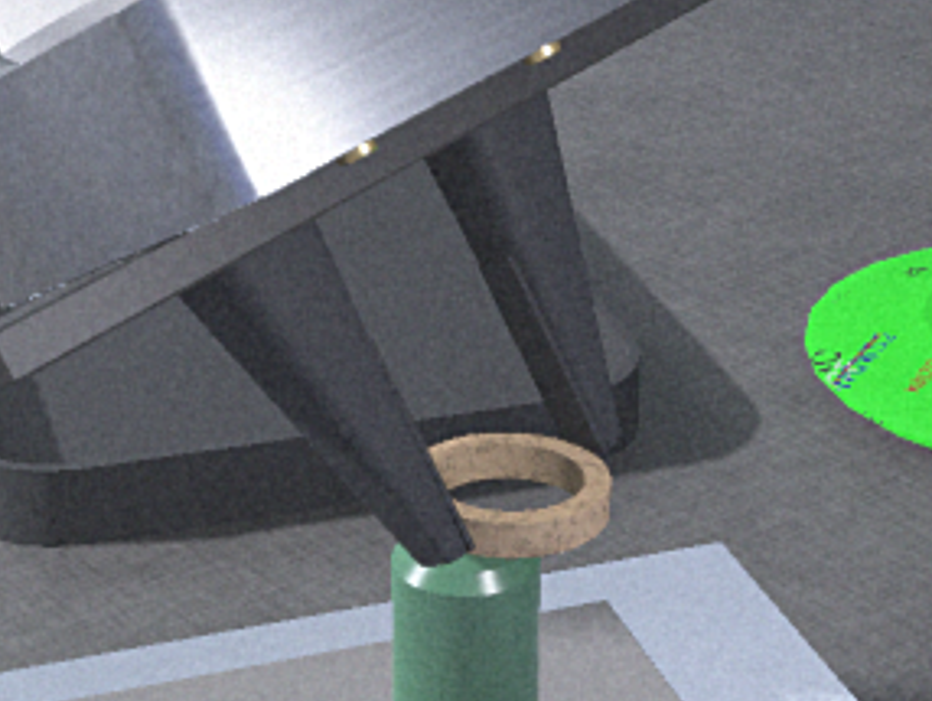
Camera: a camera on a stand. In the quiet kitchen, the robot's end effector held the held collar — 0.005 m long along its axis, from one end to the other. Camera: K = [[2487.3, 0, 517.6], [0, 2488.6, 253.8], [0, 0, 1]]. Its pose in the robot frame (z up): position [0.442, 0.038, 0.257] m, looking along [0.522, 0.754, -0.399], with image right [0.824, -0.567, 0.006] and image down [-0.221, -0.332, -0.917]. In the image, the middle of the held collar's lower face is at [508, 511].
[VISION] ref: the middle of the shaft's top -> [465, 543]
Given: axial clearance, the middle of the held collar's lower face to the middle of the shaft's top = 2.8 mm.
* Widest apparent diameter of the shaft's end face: 117 px
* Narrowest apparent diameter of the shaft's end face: 59 px
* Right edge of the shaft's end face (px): [524, 543]
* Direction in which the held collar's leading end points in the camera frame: [-0.02, 0.93, 0.36]
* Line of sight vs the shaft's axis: 59.9 degrees
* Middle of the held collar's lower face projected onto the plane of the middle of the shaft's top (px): [508, 530]
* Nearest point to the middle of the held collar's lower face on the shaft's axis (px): [465, 523]
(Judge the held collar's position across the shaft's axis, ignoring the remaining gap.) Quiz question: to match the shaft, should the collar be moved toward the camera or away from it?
Toward it
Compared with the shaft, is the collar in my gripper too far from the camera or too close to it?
It's too far from the camera.
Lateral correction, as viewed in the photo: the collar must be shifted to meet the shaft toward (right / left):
Left
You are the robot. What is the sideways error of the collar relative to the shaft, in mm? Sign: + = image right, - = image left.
+5.3 mm
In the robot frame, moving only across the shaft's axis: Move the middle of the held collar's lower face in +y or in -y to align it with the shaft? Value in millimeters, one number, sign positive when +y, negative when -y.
+0.4
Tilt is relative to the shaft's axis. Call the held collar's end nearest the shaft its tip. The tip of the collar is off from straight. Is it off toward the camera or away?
toward
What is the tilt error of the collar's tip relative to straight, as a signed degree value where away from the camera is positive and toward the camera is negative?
-2.4°
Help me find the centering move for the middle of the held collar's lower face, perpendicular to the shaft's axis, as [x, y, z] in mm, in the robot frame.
[-6.1, 0.4, 0.0]
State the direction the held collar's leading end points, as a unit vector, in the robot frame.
[-0.04, -0.02, -1.00]
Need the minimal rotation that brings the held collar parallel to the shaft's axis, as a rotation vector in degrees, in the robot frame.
[1, -2, 0]
